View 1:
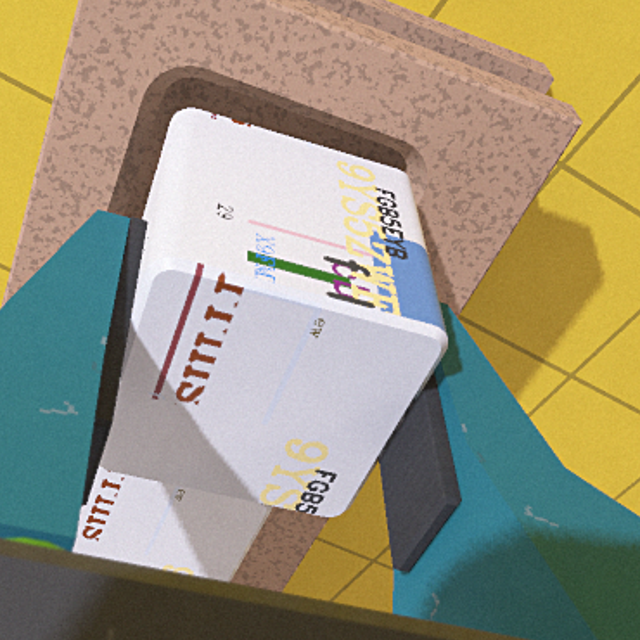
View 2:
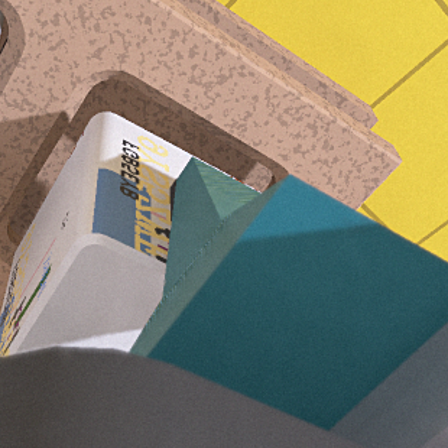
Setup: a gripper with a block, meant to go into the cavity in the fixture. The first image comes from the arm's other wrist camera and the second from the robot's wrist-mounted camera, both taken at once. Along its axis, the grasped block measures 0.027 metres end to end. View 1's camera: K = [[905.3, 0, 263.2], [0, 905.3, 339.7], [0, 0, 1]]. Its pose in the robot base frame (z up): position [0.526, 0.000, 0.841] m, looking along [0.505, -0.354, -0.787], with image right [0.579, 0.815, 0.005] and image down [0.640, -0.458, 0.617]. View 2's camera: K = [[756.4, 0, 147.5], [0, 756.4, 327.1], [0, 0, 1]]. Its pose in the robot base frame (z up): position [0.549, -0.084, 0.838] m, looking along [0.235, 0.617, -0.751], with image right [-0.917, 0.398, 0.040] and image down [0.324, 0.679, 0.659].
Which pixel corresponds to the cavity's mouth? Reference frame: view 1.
[252, 230]

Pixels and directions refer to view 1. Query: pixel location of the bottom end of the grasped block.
[260, 237]

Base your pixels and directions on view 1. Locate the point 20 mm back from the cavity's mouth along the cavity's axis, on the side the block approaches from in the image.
[251, 337]

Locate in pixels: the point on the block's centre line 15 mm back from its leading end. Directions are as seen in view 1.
[260, 322]

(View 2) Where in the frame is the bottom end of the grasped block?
[140, 231]

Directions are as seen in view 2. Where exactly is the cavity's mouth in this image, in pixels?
[139, 217]

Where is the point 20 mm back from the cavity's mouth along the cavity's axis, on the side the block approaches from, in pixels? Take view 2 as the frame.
[145, 313]

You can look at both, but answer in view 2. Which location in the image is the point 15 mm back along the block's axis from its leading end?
[139, 301]

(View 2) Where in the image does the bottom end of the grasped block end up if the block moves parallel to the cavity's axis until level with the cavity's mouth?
[140, 223]

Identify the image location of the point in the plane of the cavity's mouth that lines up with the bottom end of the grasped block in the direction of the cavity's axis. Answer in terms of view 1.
[260, 228]

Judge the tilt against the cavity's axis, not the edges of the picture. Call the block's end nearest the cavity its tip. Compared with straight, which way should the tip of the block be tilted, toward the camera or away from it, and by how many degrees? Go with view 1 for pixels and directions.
Away from the camera, 2°

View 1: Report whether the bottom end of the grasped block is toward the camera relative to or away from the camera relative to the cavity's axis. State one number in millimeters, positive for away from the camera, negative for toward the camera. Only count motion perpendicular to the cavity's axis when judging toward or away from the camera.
0

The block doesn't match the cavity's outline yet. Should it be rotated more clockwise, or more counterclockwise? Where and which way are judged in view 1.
It should be rotated more clockwise.
